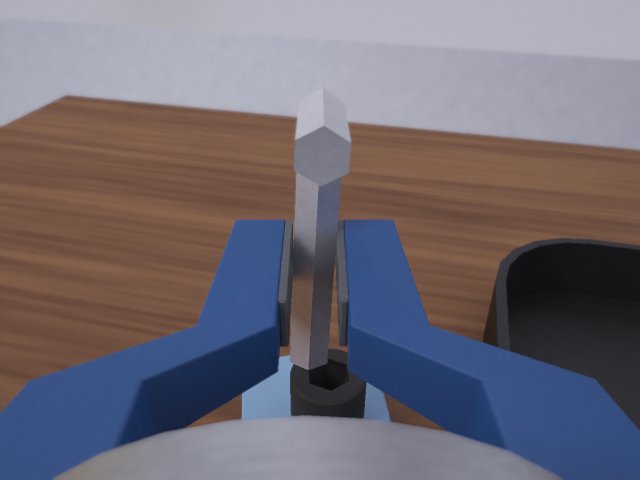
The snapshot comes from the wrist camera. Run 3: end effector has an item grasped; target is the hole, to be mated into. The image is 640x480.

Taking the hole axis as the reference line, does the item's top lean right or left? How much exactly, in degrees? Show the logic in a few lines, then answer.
Tip at x=308, y=357
50 mm back along its center line: x=321, y=122
If it were straight, that would be at x=308, y=129
The difference has a component of 12.7 px right
At about 6.11 px/mm, that's 12.7 / 6.11 = 2.1 mm
Its top leans asin(2.1 / 50) = 2° that way, so its tip points left
Final answer: 2° right
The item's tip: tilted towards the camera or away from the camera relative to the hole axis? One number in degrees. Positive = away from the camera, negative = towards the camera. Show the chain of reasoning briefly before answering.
If it were straight, the item would be seen about 46° from end-on
It's seen about 50° from end-on
Its top leans 50 - 46 = 4° away from the camera, so its tip points towards the camera
Final answer: -4
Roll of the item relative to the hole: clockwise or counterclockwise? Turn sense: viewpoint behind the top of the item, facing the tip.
clockwise
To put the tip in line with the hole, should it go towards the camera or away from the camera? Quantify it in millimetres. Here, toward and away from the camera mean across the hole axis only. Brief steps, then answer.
Tip at x=308, y=357, hole at x=328, y=373
Gap along the axis ≈ 5.1 mm
Pushed straight in, it lands at x=308, y=375
Its miss has a component of 1.8 px towards the camera
Scale that way ≈ 3.44 px/mm
Offset = 1.8 / 3.44 = 0.5 mm
Final answer: 0.5 mm away
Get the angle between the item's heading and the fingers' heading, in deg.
95
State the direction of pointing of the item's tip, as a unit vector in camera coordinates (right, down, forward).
[-0.05, 0.88, 0.47]
